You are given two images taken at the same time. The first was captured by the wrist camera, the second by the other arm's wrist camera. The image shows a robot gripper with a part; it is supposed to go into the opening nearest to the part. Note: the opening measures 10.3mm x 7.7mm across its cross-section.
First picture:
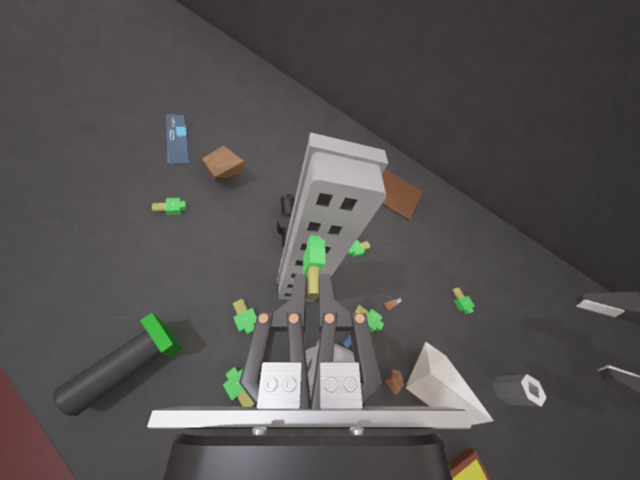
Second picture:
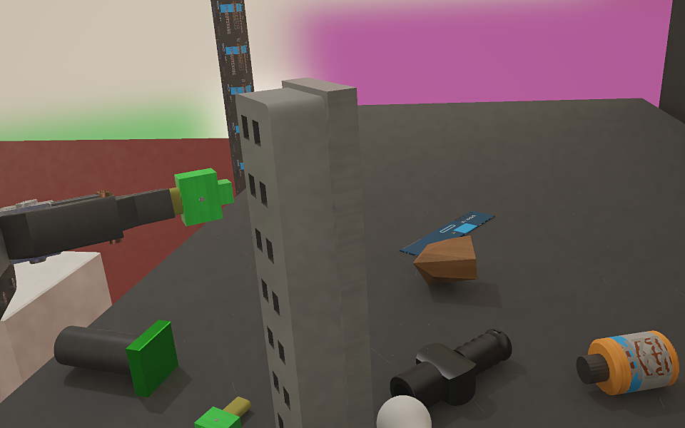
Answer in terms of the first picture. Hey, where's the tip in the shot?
[313, 239]

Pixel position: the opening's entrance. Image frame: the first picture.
[313, 227]

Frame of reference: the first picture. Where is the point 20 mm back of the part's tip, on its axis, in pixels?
[313, 266]

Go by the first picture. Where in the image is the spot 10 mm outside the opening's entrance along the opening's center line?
[313, 239]

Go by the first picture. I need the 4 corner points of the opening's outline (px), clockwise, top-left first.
[309, 221], [321, 223], [317, 232], [306, 230]

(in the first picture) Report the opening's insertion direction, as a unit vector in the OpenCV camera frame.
[0.00, -0.83, 0.56]

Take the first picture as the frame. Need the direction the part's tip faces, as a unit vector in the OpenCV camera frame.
[0.00, -0.83, 0.56]

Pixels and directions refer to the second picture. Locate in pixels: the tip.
[230, 190]

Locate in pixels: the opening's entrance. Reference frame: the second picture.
[252, 185]

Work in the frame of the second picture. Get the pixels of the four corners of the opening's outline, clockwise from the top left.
[248, 173], [253, 177], [256, 198], [250, 194]

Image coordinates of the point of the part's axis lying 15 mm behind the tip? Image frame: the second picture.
[197, 197]

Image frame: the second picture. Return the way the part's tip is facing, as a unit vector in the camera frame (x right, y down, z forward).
[0.89, -0.21, 0.41]

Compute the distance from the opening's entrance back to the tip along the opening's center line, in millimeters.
10

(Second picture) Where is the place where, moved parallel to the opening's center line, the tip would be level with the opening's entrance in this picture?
[252, 186]

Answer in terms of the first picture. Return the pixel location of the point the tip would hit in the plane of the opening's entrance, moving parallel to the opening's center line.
[314, 227]

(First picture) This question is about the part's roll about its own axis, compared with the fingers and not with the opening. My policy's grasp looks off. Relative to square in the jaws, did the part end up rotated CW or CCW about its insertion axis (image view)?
CW

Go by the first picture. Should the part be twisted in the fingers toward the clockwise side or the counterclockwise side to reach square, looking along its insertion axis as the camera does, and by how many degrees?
the counterclockwise side, 14.2 degrees

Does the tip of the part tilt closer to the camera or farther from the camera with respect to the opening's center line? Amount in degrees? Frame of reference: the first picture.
0.0 deg
